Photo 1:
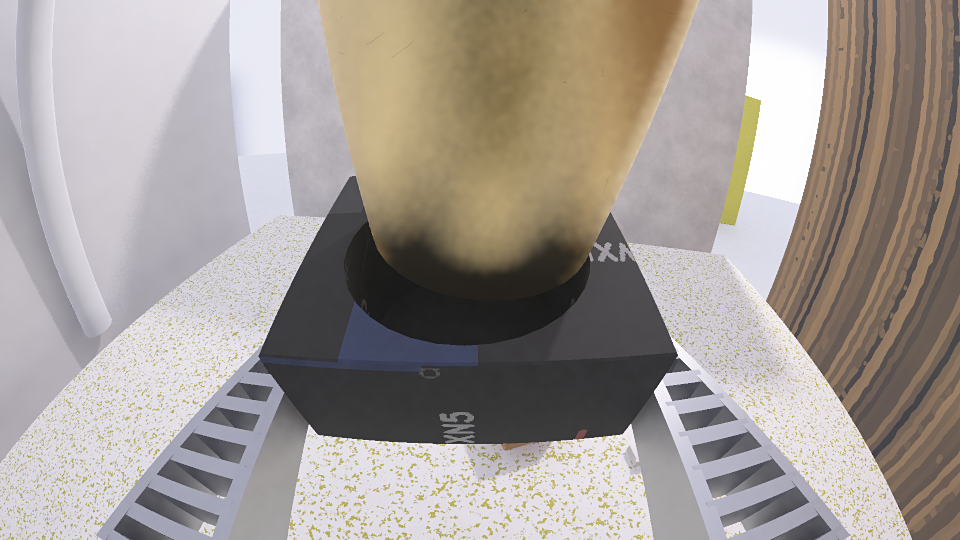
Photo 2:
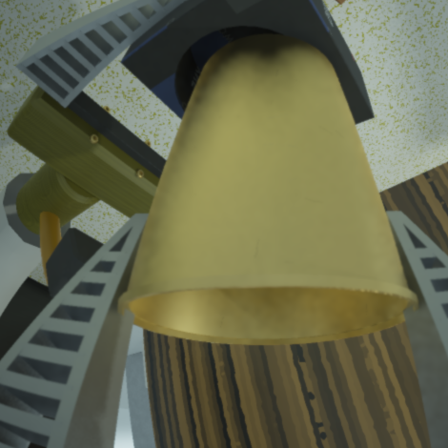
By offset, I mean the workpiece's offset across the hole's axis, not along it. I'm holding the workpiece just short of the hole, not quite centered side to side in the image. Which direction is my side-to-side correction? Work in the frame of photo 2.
Leftward.
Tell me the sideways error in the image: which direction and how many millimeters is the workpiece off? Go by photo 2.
Right, 8.7 mm
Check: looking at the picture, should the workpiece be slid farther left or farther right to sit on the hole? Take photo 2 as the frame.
Farther left
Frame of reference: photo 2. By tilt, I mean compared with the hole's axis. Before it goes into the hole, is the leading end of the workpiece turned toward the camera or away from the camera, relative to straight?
toward
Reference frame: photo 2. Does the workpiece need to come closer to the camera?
No.
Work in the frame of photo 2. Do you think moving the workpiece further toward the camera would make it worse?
Yes
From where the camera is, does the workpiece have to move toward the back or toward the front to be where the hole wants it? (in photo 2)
back
